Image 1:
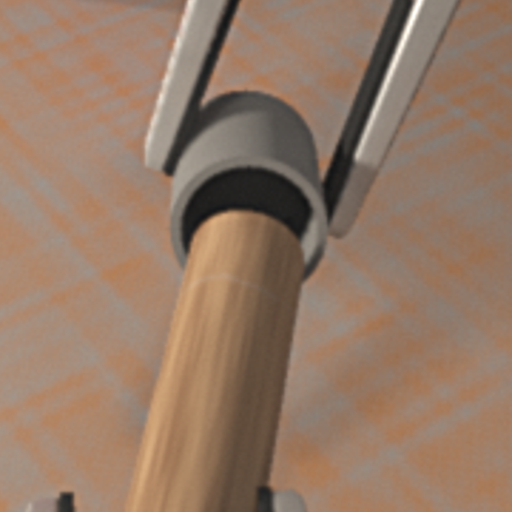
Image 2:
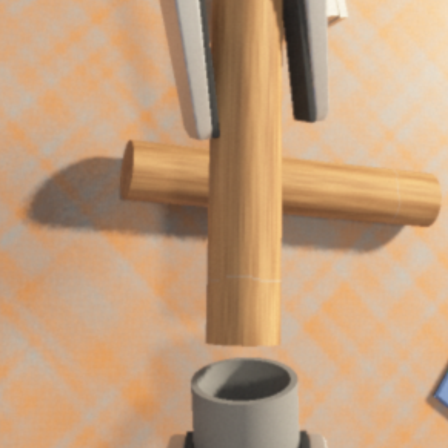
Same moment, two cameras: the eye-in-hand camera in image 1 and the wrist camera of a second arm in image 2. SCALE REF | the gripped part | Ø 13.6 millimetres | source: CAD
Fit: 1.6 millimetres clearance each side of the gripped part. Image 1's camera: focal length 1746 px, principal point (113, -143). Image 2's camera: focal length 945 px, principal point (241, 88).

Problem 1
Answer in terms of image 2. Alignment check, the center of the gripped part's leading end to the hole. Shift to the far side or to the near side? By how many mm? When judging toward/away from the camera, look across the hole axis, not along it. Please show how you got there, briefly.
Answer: Image 2: tip at (243, 343), hole at (244, 379)
Image 1: tip at (248, 256), hole at (248, 230)
Let g be the gap along the axis, d the offset away from image 2's camera, and s the offset to the right in image 2
s ≈ 0.0 mm
In image 2 it looks 6.3 mm out along the axis: 0.91 g + 0.42 d = 6.3
In image 1 it looks 3.0 mm out along the axis: 0.4 g + 0.85 d - 0.35 s = 3.0
Solving: g = 6.8 mm, d = 0.3 mm
=> 0.3 mm to the near side

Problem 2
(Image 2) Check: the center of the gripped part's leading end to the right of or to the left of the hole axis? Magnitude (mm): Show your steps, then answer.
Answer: Tip at (243, 343), hole at (244, 379)
Gap along the axis ≈ 6.7 mm
Pushed straight in, it lands at (244, 378)
Its miss has a component of 0.3 px right
Scale that way ≈ 5.51 px/mm
Offset = 0.3 / 5.51 = 0.1 mm
=> 0.1 mm right

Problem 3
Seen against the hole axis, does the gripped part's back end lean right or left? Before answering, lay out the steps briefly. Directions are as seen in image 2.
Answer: Tip at (243, 343)
50 mm back along its center line: (246, 73)
If it were straight, that would be at (233, 69)
The difference has a component of 13.5 px right
At about 5.5 px/mm, that's 13.5 / 5.5 = 2.5 mm
Its back end leans asin(2.5 / 50) = 3° that way, so its tip points left
=> right

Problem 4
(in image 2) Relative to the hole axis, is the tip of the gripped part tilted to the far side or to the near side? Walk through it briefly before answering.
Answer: If it were straight, the gripped part would be seen about 67° from end-on
It's seen about 86° from end-on
Its back end leans 86 - 67 = 19° to the far side, so its tip points to the near side
=> near side

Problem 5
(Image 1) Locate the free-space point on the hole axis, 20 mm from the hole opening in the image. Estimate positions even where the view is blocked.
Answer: (251, 304)

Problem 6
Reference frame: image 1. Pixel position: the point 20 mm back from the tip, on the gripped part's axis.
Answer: (222, 378)

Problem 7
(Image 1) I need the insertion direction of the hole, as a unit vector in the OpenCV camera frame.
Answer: [0.06, -0.20, 0.98]

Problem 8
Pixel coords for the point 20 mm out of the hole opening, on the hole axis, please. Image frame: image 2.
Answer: (240, 273)

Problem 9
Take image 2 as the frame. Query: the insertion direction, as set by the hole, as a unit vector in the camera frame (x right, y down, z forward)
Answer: [0.03, 0.99, 0.14]

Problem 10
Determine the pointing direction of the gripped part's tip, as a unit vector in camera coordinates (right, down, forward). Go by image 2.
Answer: [-0.01, 0.98, -0.19]

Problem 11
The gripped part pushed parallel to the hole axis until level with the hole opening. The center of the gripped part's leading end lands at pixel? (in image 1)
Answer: (247, 233)
